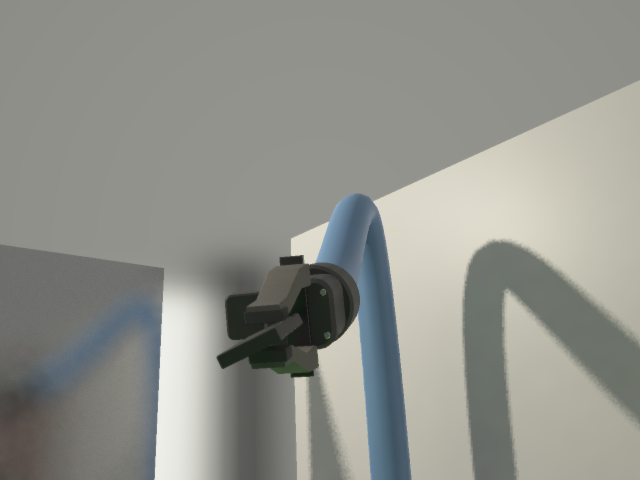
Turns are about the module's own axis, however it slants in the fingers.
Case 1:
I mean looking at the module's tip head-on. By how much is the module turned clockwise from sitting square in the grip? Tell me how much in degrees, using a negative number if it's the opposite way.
-22
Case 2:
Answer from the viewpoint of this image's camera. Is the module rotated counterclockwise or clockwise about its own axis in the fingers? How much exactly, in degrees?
Counterclockwise, 22 deg
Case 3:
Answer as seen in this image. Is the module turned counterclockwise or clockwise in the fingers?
Counterclockwise
